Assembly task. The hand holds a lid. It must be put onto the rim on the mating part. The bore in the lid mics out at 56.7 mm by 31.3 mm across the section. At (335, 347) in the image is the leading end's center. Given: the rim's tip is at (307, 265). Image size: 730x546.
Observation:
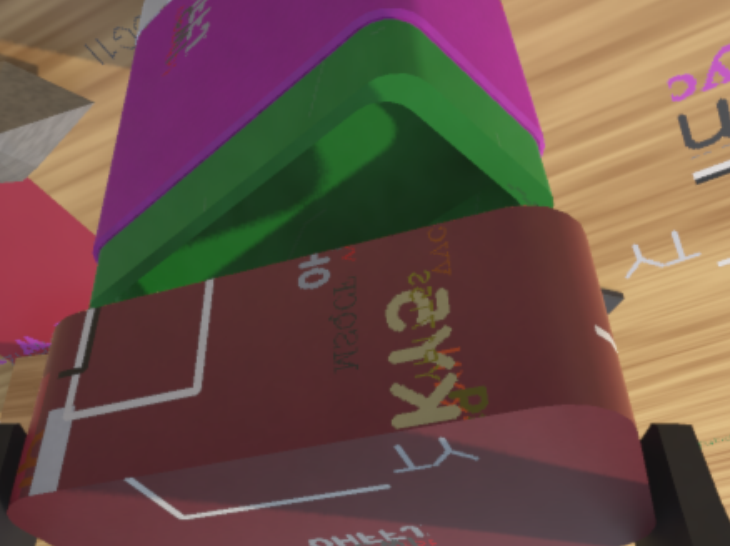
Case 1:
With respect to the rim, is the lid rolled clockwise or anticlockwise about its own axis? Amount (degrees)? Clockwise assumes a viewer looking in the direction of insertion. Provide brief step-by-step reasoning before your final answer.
Across its leading end, its midline runs from (113, 394) to (599, 293)
Matched to the rim, that would run from (177, 431) to (558, 230)
So it's rolled about 23° clockwise
Final answer: Clockwise, 23°
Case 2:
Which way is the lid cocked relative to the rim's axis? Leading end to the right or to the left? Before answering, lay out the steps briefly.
Leading end at (335, 347)
20 mm back along its center line: (335, 516)
If it were straight, that would be at (342, 514)
The difference has a component of 6.9 px to the left
At about 9.98 px/mm, that's 6.9 / 9.98 = 0.7 mm
Its back end leans asin(0.7 / 20) = 2° that way, so its leading end points to the right
Final answer: Right
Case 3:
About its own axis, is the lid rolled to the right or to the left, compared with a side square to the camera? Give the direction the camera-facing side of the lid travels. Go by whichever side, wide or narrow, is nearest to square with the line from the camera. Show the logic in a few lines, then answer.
Across its leading end, its midline runs from (113, 394) to (599, 293)
Square to the camera, that would run from (77, 348) to (593, 347)
So it's rolled about 21° to the left
Final answer: Left
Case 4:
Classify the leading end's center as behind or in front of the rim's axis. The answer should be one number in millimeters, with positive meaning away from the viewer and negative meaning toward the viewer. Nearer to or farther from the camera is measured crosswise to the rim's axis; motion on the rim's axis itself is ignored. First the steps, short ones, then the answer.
Leading end at (335, 347), rim at (307, 265)
Gap along the axis ≈ 9.8 mm
Pushed straight on, it lands at (332, 282)
Its miss has a component of 18.1 px away from the viewer
Scale that way ≈ 5.2 px/mm
Offset = 18.1 / 5.2 = 3.5 mm
Final answer: 3.5
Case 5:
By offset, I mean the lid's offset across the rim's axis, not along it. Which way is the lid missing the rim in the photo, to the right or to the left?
It's missing it to the right.
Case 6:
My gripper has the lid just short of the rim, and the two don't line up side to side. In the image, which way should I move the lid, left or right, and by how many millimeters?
Left, 3.0 mm
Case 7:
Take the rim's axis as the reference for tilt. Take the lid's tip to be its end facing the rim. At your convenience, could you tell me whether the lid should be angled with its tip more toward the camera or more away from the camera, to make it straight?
Away
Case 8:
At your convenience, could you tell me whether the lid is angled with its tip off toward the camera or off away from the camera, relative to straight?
Toward
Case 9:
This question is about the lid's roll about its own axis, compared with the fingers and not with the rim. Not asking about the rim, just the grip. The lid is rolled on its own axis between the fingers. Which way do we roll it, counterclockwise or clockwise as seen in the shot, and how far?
Clockwise, 21°
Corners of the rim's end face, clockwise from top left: (74, 314), (399, 57), (569, 208), (248, 396)
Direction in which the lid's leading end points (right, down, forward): [0.00, -0.77, 0.63]
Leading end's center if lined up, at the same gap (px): (308, 331)
